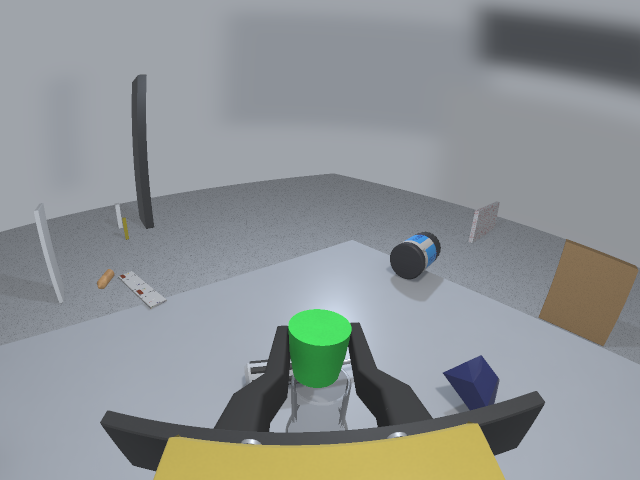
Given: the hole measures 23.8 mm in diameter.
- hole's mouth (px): (321, 381)
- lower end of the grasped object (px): (316, 371)
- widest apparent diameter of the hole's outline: 54 px
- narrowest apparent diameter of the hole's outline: 39 px
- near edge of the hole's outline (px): (319, 402)
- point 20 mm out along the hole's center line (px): (324, 348)
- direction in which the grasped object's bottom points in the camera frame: [-0.06, 0.94, 0.32]
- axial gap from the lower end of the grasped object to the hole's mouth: 6.0 mm
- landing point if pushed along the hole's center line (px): (315, 380)
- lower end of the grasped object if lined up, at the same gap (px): (322, 372)

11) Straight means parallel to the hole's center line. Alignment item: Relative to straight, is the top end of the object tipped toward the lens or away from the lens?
The top end is tipped 3° away from the lens.

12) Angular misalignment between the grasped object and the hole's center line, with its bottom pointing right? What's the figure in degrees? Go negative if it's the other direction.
-1
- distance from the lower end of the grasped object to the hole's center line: 2.6 mm
